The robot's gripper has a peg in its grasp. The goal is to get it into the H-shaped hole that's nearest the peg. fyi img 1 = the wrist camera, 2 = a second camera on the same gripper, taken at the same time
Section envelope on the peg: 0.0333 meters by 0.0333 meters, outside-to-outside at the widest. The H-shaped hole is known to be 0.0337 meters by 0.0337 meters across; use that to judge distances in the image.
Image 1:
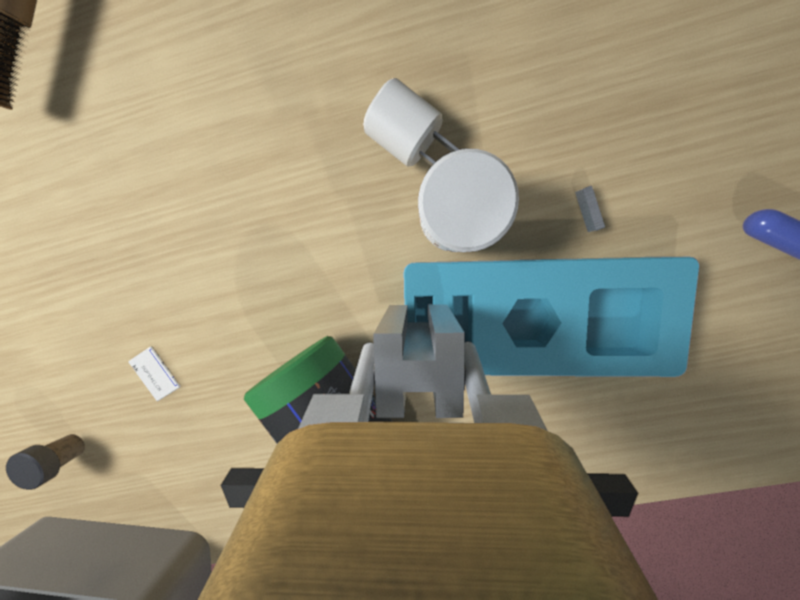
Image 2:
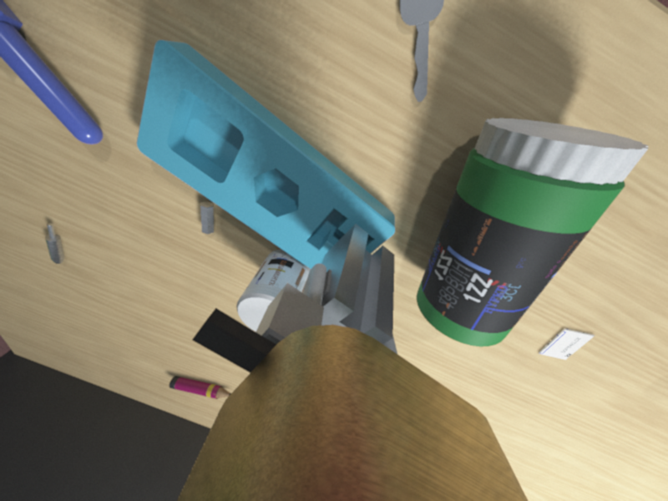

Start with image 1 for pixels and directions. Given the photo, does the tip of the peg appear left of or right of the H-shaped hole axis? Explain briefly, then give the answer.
Leading end at (418, 332), H-shaped hole at (443, 324)
Gap along the axis ≈ 5.4 mm
Pushed straight in, it lands at (418, 330)
Its miss has a component of 25.2 px left
Scale that way ≈ 1.67 px/mm
Offset = 25.2 / 1.67 = 15.1 mm
Final answer: Left
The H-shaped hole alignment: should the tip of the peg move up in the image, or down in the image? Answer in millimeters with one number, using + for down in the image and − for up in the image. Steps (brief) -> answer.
Leading end at (418, 332), H-shaped hole at (443, 324)
Gap along the axis ≈ 5.4 mm
Pushed straight in, it lands at (418, 330)
Its miss has a component of 6.9 px down in the image
Scale that way ≈ 1.62 px/mm
Offset = 6.9 / 1.62 = 4.3 mm
Final answer: -4.3
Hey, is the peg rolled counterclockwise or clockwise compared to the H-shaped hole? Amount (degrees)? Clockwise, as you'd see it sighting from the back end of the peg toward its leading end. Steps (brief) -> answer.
Across its leading end, its midline runs from (390, 333) to (446, 332)
Matched to the H-shaped hole, that would run from (390, 333) to (446, 332)
So it's rolled about 0°
Final answer: 0°
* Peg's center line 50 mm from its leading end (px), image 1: (418, 362)
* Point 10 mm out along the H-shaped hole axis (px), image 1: (444, 328)
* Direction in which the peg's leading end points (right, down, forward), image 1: [0.06, -0.15, 0.99]
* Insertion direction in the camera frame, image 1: [0.08, -0.15, 0.99]
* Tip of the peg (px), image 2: (358, 254)
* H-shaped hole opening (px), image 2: (339, 240)
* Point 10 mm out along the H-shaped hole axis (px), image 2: (336, 248)
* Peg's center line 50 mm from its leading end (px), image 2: (346, 310)
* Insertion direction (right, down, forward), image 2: [0.18, -0.57, 0.80]
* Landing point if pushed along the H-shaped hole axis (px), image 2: (359, 249)
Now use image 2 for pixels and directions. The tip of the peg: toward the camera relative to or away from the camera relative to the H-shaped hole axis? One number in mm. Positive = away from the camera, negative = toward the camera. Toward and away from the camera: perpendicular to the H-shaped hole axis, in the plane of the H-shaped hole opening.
3.6
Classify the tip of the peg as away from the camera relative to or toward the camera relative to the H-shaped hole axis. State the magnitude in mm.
Away, 3.6 mm
